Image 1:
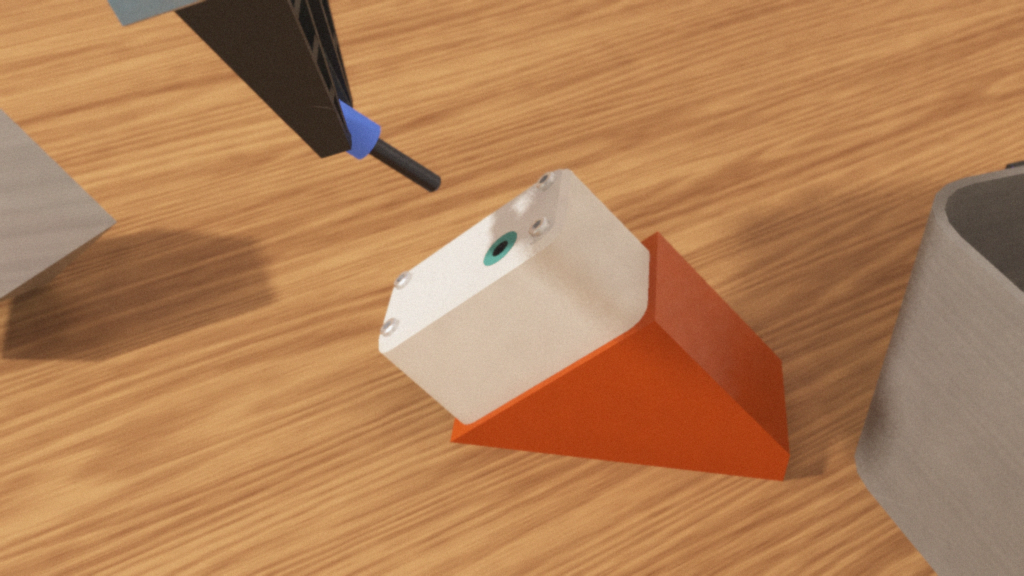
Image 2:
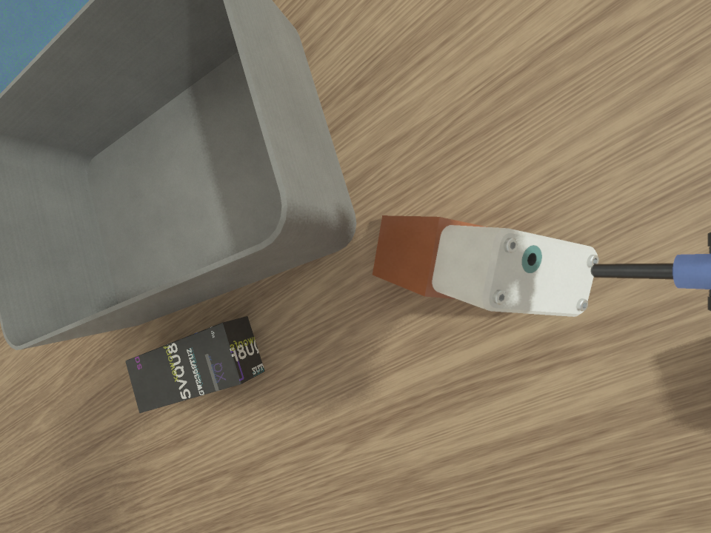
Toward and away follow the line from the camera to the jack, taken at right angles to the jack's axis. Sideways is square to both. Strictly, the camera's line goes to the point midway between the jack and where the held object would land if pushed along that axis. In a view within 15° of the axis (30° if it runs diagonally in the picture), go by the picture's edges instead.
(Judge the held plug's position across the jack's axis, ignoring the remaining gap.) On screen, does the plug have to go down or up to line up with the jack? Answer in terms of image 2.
Up

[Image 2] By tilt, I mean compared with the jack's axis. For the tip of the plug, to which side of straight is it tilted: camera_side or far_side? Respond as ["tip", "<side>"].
["tip", "camera_side"]

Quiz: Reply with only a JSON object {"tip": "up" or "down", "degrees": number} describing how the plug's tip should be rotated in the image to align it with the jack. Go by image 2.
{"tip": "up", "degrees": 10}

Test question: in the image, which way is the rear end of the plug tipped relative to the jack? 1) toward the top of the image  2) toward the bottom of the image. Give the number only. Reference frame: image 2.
1
